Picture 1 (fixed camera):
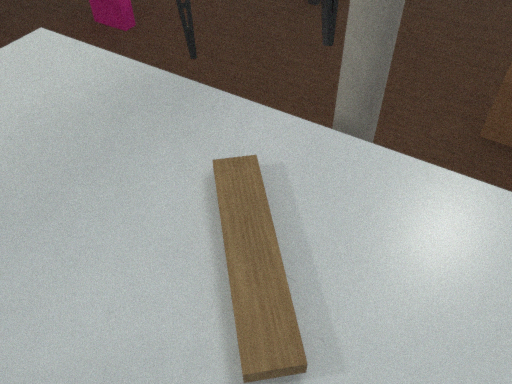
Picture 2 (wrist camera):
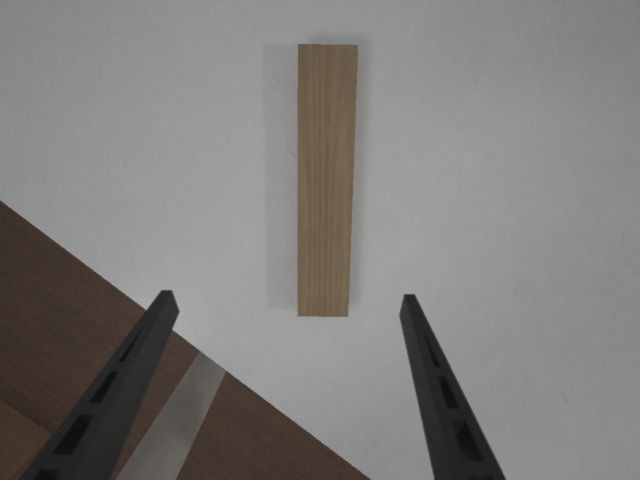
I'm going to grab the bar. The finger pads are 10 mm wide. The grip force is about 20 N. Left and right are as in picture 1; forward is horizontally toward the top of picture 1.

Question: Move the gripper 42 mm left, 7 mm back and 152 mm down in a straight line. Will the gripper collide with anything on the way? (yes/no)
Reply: yes
